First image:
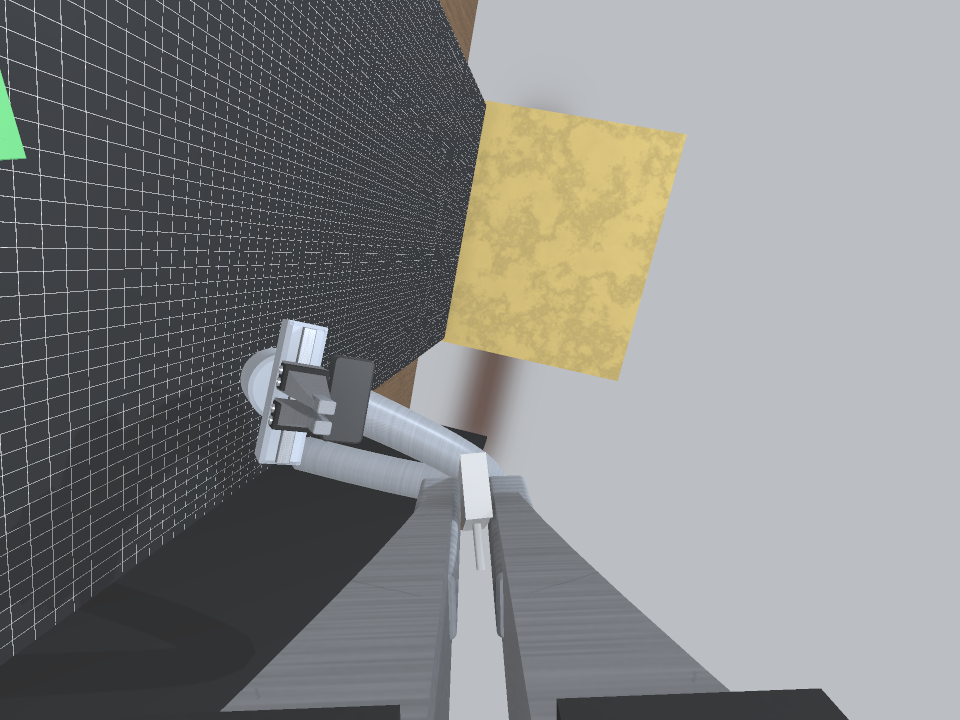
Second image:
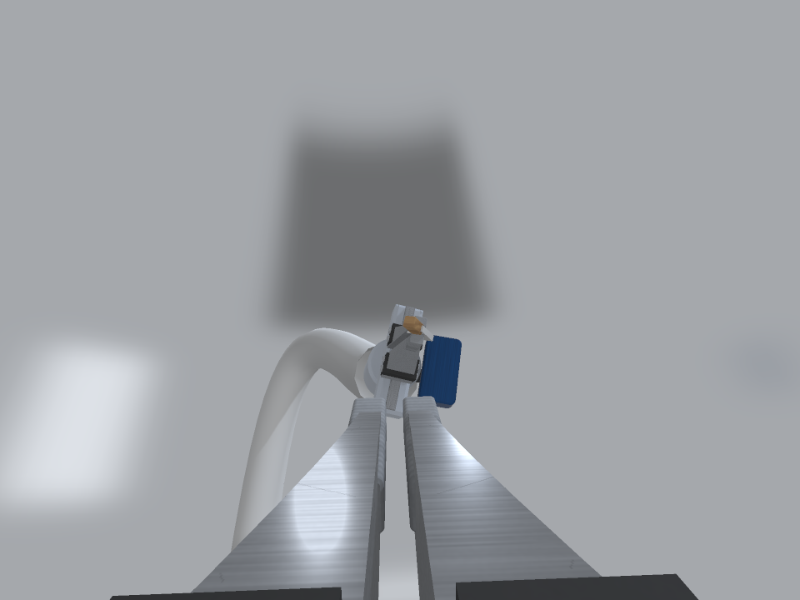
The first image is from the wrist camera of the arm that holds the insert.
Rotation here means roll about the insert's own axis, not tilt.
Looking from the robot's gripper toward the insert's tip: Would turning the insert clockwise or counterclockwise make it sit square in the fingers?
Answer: clockwise
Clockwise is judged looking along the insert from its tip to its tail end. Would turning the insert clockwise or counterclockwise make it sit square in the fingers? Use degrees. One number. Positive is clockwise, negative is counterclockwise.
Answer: -4
